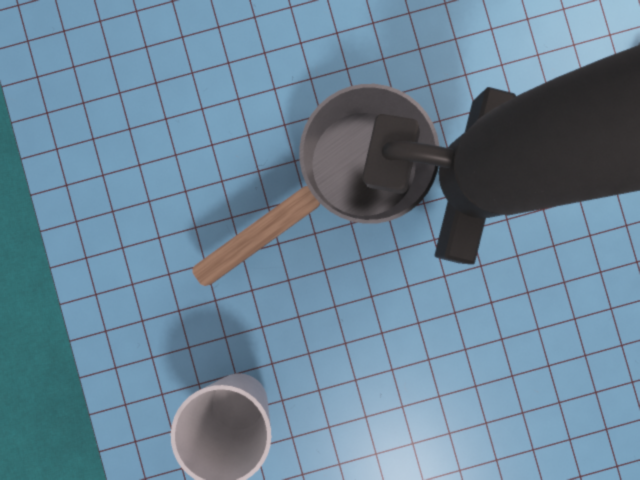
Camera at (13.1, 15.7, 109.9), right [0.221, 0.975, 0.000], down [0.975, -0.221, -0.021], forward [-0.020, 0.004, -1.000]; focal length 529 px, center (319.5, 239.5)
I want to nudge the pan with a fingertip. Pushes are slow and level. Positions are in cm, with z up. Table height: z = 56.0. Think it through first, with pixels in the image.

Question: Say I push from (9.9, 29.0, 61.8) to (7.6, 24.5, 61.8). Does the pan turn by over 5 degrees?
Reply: Center of mass: (358, 166)
Path: (454, 184) to (400, 170)
The line of the push goes through the center of mass.
That leaves almost no lever to turn it.
Answer: No.
